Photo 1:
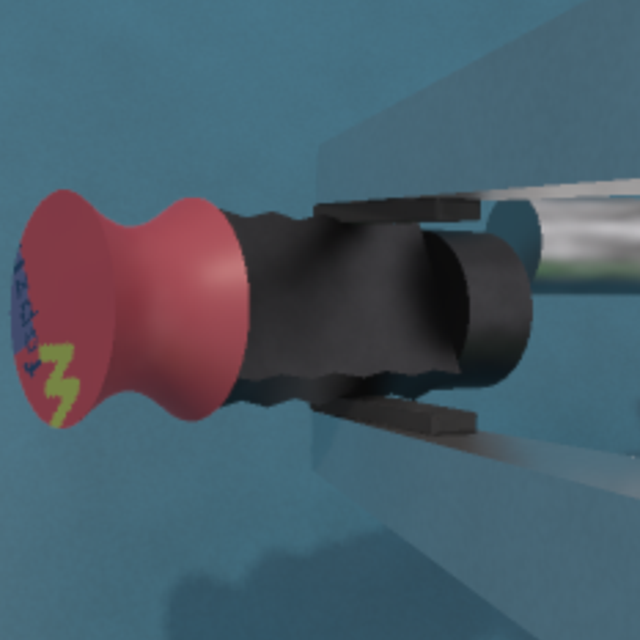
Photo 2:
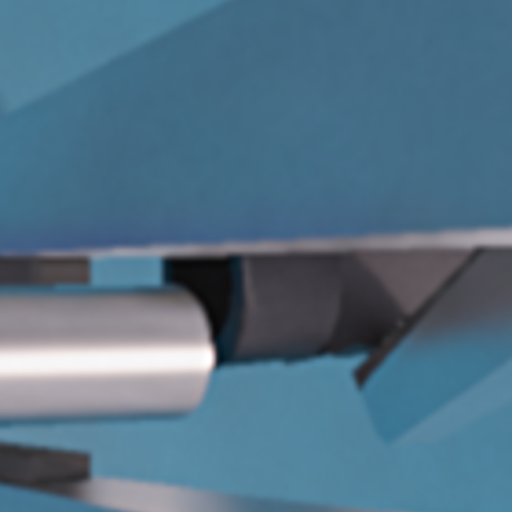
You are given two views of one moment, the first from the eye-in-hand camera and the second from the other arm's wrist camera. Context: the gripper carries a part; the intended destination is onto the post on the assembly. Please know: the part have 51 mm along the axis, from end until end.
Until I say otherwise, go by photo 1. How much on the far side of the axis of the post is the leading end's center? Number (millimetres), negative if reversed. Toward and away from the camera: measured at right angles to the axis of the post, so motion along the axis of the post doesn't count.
-1

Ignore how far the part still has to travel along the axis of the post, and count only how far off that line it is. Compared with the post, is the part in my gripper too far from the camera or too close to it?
It's too close to the camera.

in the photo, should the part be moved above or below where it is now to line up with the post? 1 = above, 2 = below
1

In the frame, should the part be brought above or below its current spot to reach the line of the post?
Above

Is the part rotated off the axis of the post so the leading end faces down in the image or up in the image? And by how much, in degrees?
0 degrees

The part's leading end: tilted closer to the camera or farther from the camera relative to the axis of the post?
farther

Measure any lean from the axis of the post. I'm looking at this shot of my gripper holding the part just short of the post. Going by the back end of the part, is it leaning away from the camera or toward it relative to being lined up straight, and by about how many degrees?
Toward the camera, 9°
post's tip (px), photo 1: (512, 243)
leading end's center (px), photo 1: (480, 309)
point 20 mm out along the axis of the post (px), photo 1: (360, 239)
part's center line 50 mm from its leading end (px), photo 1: (73, 308)
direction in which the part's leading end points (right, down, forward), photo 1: [0.79, 0.03, 0.61]
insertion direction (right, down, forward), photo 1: [0.87, 0.02, 0.48]
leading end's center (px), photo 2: (200, 272)
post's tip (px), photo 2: (172, 352)
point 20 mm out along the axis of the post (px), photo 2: (353, 348)
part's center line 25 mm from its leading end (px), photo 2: (437, 251)
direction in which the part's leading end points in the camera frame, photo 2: [-0.94, 0.09, -0.32]
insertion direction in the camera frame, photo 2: [-0.90, 0.01, -0.44]
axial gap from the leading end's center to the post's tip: 5 mm
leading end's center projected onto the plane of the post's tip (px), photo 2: (152, 273)
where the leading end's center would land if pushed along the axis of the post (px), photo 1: (517, 309)
